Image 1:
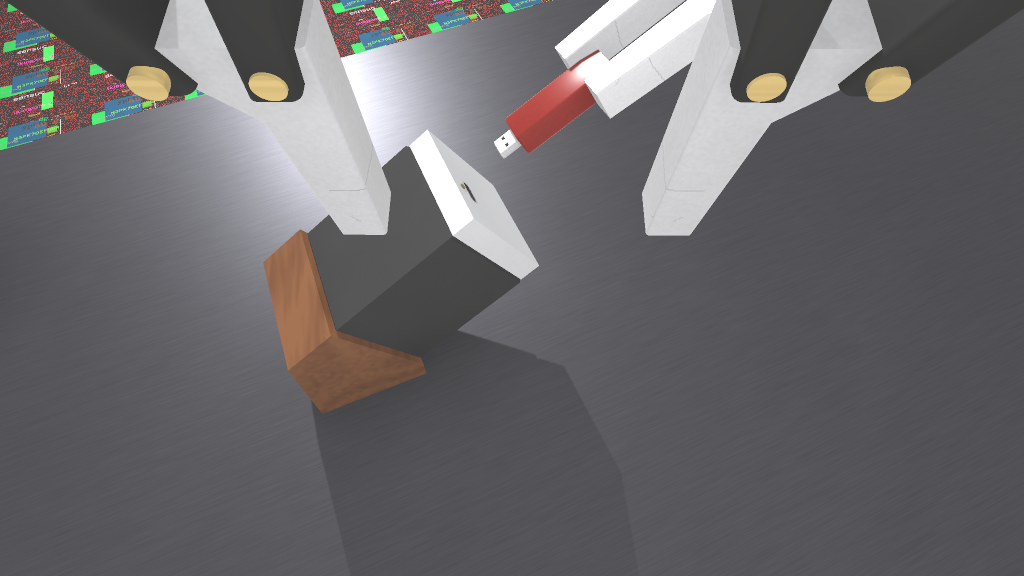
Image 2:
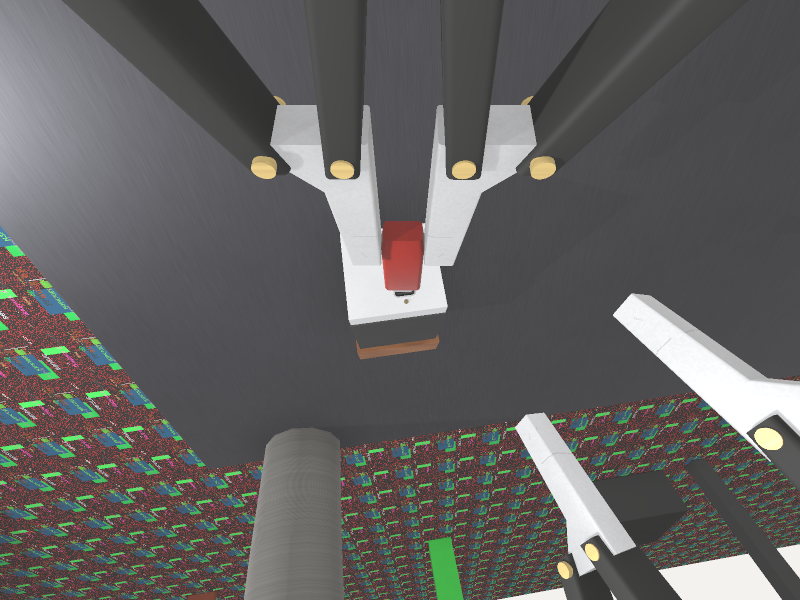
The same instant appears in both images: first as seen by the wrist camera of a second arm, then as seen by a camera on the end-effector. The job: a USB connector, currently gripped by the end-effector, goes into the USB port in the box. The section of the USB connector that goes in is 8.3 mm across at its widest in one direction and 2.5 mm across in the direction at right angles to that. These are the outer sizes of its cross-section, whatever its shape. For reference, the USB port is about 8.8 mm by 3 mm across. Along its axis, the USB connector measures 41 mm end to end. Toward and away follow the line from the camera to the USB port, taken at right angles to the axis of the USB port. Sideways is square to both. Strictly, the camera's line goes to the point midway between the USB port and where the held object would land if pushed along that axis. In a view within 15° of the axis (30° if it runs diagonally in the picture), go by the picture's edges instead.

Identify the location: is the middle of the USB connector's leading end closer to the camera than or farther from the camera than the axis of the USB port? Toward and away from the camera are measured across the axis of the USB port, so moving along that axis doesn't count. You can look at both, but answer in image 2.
closer
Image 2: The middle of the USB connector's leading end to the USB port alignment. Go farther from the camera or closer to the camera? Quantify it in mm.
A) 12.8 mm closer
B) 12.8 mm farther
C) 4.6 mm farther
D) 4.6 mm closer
C
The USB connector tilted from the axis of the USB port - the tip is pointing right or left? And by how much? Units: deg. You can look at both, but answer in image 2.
right, 1°
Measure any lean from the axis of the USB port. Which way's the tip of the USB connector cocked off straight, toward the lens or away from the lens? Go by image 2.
Toward
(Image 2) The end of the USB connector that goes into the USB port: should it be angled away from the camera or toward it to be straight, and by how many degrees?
Away from the camera, 3°
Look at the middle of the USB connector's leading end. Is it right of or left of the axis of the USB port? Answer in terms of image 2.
left
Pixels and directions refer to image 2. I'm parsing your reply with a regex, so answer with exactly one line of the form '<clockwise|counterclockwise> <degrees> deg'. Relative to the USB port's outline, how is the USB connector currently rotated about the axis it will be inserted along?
clockwise 9 deg
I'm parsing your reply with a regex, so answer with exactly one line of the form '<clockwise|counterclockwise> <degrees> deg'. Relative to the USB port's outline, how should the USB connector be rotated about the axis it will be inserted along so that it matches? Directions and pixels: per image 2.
counterclockwise 9 deg
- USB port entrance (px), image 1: (469, 192)
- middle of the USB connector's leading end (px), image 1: (498, 150)
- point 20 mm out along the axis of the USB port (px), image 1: (517, 152)
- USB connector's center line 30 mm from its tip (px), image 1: (577, 89)
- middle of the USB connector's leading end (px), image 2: (402, 289)
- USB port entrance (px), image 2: (404, 292)
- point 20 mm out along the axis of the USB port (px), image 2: (405, 274)
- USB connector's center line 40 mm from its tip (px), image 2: (402, 233)
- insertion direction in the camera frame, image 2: [-0.01, 0.33, 0.95]
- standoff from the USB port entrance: 15.9 mm
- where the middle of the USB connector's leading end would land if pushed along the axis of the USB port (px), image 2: (402, 302)
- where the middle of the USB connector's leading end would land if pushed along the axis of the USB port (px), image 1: (460, 182)
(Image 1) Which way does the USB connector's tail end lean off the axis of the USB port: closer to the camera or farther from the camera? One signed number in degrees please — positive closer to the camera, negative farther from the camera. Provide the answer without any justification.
-3
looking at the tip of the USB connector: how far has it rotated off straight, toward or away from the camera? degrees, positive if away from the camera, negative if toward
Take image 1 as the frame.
-3°
